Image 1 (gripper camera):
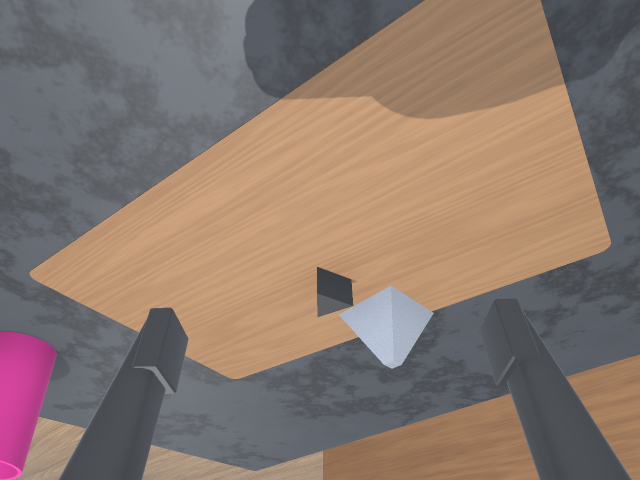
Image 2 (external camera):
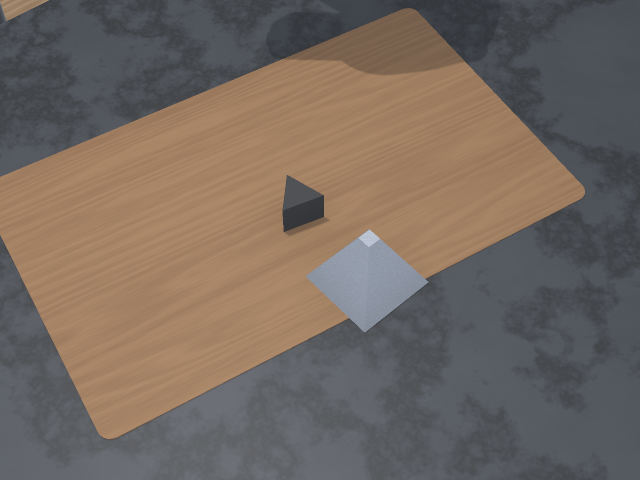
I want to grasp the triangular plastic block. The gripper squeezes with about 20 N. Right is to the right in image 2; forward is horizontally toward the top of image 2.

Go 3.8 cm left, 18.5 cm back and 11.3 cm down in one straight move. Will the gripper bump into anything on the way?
No.
